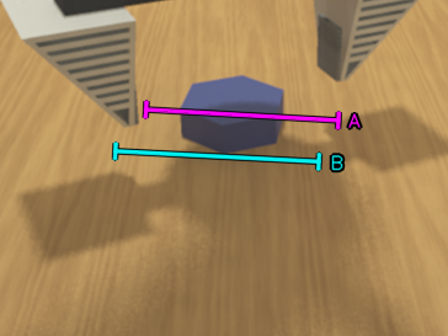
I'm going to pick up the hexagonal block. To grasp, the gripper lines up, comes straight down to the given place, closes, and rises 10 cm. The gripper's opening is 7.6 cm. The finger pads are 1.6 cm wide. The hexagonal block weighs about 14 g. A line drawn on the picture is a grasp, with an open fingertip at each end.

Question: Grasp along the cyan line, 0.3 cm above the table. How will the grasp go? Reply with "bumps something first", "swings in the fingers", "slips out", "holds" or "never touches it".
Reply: slips out
